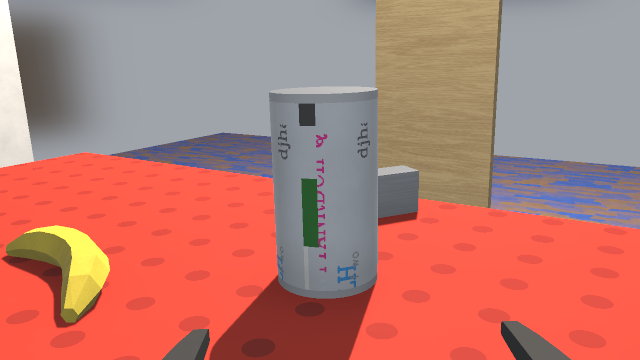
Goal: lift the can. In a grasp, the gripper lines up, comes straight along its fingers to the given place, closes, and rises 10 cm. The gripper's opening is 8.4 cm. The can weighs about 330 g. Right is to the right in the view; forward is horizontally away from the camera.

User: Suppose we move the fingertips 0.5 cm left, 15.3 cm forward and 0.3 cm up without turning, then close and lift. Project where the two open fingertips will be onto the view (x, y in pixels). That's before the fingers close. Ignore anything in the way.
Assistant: [256, 189] and [400, 185]

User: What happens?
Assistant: A finger catches its edge, and pushes it aside.
